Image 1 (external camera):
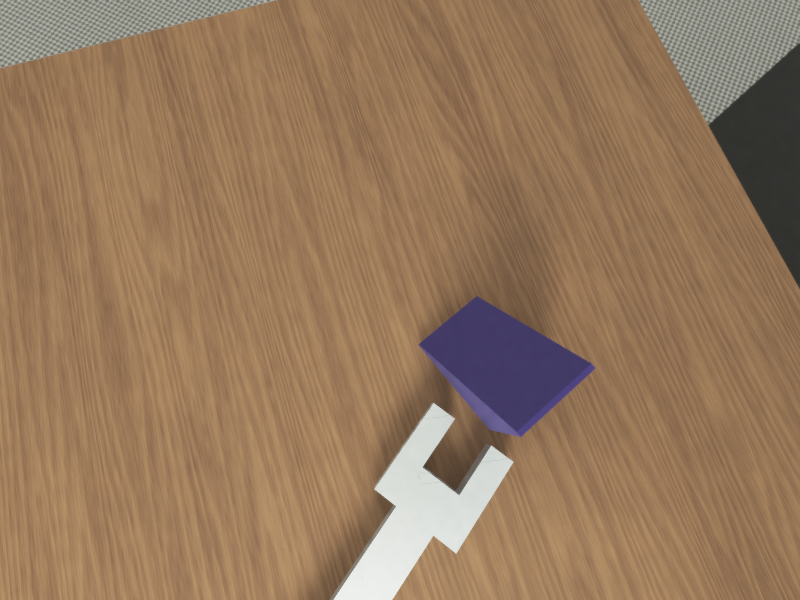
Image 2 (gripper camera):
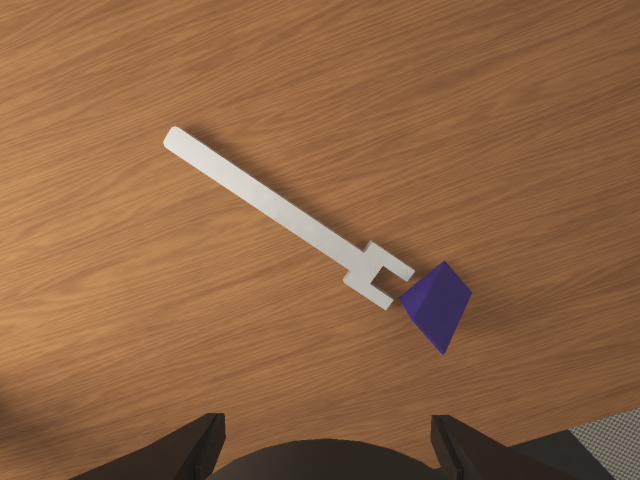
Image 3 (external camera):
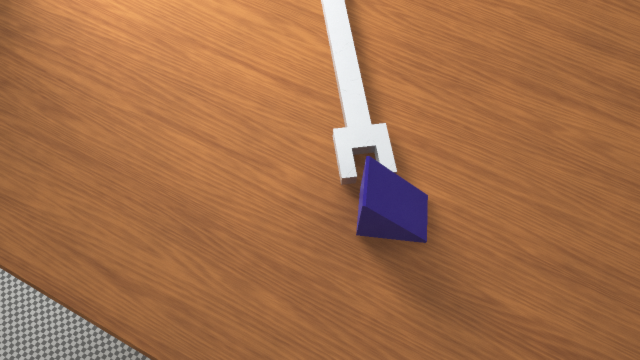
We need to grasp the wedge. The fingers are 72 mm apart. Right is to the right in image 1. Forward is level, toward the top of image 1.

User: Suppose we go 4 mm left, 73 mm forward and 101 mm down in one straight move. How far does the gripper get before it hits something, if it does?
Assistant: All the way
